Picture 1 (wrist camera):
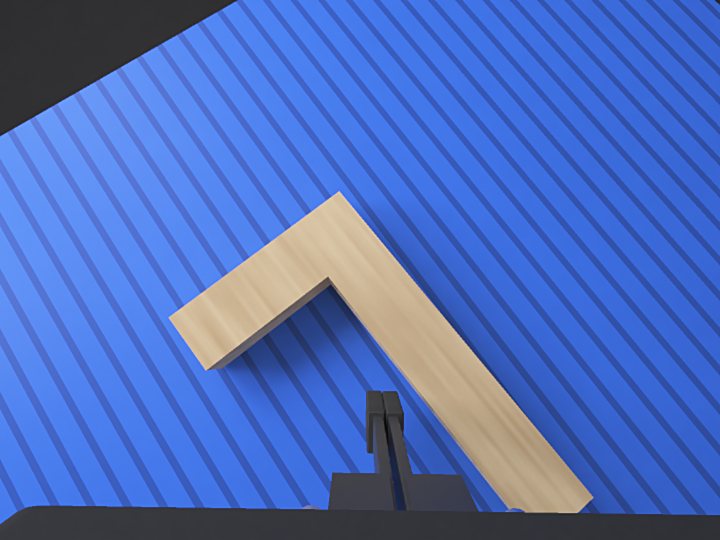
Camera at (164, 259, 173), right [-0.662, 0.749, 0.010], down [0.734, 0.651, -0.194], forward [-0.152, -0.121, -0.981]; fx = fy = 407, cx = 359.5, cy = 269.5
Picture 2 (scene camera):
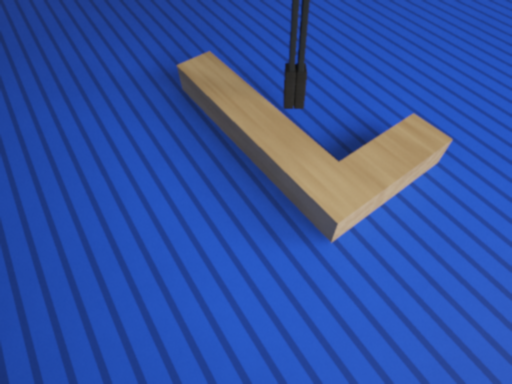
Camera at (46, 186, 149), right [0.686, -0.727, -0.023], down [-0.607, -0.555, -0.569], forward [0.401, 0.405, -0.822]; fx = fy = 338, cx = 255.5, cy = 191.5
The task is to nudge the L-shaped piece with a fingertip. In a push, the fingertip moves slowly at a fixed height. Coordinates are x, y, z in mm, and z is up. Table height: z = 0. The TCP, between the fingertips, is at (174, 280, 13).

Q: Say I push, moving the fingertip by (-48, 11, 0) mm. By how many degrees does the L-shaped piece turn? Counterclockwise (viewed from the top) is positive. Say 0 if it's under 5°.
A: 28
